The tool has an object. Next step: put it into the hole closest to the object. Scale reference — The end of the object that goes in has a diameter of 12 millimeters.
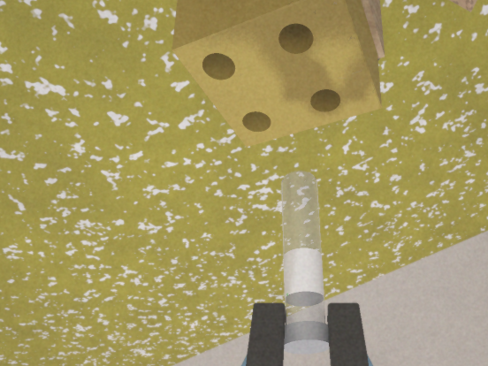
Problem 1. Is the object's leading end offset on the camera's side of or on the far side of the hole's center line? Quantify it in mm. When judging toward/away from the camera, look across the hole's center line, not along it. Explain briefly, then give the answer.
Tip at (299, 180), hole at (296, 39)
Gap along the axis ≈ 64.0 mm
Pushed straight in, it lands at (298, 38)
Its miss has a component of 0.8 px towards the camera
Scale that way ≈ 2.3 px/mm
Offset = 0.8 / 2.3 = 0.3 mm
Answer: camera's side, 0.3 mm
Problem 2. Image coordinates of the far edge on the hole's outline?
(296, 53)
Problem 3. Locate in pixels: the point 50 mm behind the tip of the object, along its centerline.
(305, 321)
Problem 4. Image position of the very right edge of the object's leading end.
(315, 180)
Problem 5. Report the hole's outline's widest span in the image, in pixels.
35 px
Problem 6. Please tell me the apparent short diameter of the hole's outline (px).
30 px
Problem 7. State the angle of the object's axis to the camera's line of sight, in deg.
54°
